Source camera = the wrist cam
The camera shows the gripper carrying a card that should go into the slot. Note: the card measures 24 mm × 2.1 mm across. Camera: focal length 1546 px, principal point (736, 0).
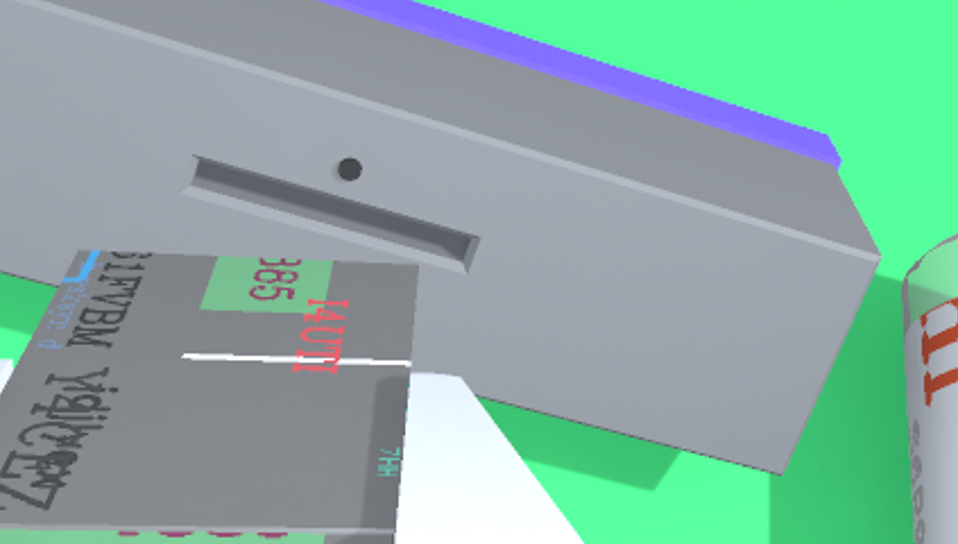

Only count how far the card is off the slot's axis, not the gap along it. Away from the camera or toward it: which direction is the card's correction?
Away from the camera.
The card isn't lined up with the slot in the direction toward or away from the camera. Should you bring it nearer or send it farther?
Farther
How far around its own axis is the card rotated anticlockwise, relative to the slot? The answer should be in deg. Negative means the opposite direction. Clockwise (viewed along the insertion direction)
15
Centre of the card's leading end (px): (252, 269)
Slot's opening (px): (333, 215)
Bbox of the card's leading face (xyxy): [79, 248, 419, 288]
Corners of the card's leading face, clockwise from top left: (79, 248), (419, 263), (417, 288), (79, 274)
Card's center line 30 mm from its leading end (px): (175, 522)
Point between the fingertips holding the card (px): (215, 393)
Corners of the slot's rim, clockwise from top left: (197, 163), (471, 241), (462, 265), (189, 188)
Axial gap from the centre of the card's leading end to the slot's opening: 21 mm
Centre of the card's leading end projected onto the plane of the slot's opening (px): (285, 157)
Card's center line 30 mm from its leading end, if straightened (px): (175, 522)
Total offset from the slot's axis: 7 mm
